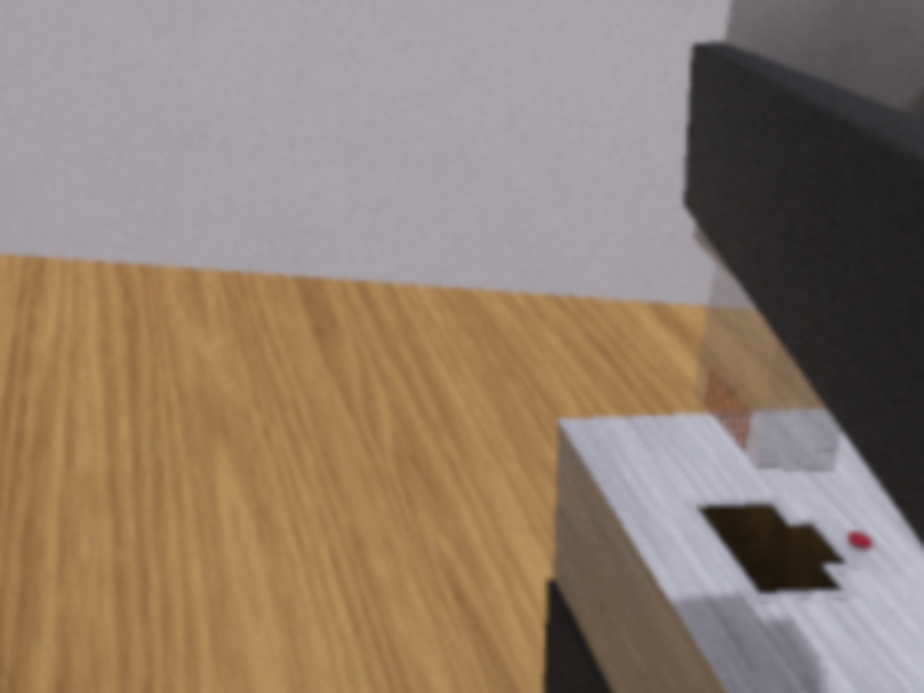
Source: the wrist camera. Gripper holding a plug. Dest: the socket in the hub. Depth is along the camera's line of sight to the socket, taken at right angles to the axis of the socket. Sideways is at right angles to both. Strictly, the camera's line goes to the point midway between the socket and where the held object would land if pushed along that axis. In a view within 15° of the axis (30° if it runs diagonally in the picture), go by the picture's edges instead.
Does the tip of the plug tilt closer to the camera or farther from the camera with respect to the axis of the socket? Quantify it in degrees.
5 degrees closer
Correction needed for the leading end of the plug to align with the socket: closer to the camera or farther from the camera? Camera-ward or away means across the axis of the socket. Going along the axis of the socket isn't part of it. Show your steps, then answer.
Tip at (759, 434), socket at (765, 546)
Gap along the axis ≈ 12.9 mm
Pushed straight in, it lands at (751, 567)
Its miss has a component of 24.6 px closer to the camera
Scale that way ≈ 6.62 px/mm
Offset = 24.6 / 6.62 = 3.7 mm
So: Farther
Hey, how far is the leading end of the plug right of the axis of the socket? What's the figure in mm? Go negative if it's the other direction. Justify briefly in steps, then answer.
Tip at (759, 434), socket at (765, 546)
Gap along the axis ≈ 12.9 mm
Pushed straight in, it lands at (751, 567)
Its miss has a component of 13.1 px left
Scale that way ≈ 12.67 px/mm
Offset = 13.1 / 12.67 = 1.0 mm
So: -1.0
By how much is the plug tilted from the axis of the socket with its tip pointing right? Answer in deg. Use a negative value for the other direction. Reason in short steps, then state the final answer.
Tip at (759, 434)
30 mm back along its center line: (817, 99)
If it were straight, that would be at (781, 101)
The difference has a component of 36.3 px right
At about 13.53 px/mm, that's 36.3 / 13.53 = 2.7 mm
Its back end leans asin(2.7 / 30) = 5° that way, so its tip points left
So: -5
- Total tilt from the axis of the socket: 7 degrees
